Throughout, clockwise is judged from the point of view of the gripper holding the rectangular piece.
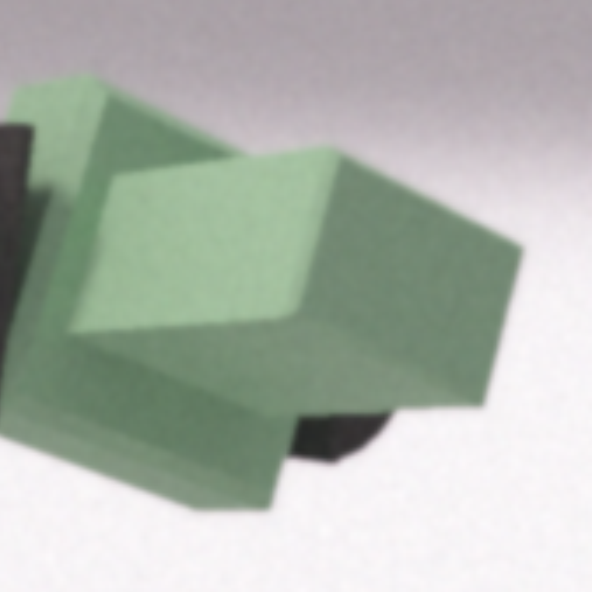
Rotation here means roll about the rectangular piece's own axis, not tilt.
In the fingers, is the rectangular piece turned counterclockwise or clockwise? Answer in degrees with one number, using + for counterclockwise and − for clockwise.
13
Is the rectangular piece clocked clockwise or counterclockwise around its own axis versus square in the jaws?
counterclockwise
